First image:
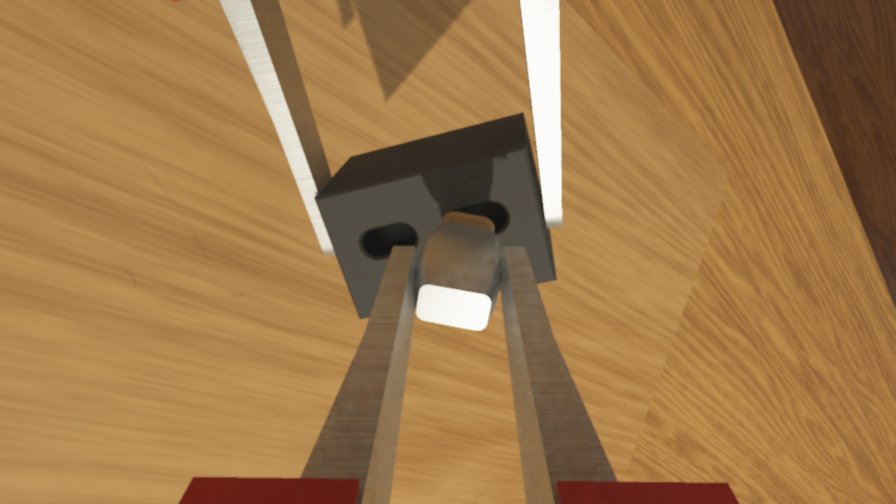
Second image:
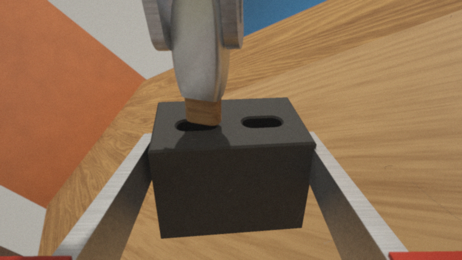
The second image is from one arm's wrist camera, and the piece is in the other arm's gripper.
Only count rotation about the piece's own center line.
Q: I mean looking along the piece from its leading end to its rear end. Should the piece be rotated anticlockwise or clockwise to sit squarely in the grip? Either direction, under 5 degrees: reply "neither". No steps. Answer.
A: Clockwise
